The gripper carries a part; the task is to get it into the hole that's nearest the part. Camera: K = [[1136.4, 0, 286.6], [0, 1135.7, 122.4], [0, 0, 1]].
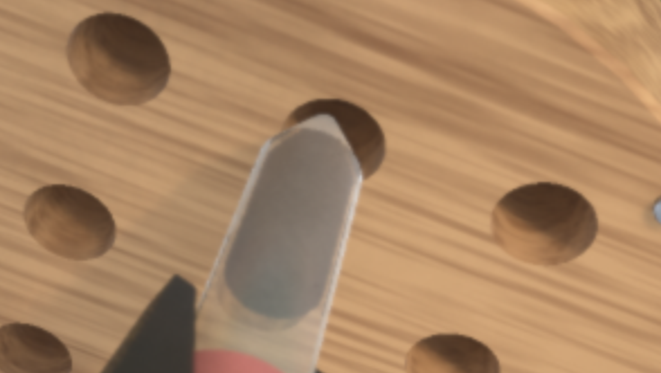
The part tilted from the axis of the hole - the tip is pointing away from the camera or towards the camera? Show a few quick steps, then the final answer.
Tip at [324, 124]
50 mm back along its center line: [261, 319]
If it were straight, that would be at [269, 333]
The difference has a component of 10.6 px towards the camera
At about 5.48 px/mm, that's 10.6 / 5.48 = 1.9 mm
Its rear end leans asin(1.9 / 50) = 2° that way, so its tip points away from the camera
=> Away
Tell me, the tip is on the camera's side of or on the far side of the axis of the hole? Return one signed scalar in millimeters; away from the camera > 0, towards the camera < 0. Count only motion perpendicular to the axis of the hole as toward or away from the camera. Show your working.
Tip at [324, 124], hole at [332, 143]
Gap along the axis ≈ 2.8 mm
Pushed straight in, it lands at [326, 115]
Its miss has a component of 25.2 px towards the camera
Scale that way ≈ 4.81 px/mm
Offset = 25.2 / 4.81 = 5.2 mm
=> -5.2
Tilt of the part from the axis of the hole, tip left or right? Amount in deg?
2 degrees right
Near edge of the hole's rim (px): [344, 100]
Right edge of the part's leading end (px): [336, 128]
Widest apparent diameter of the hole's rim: 107 px
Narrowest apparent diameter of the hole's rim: 86 px
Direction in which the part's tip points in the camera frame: [0.19, -0.51, 0.84]
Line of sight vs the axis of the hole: 35 degrees
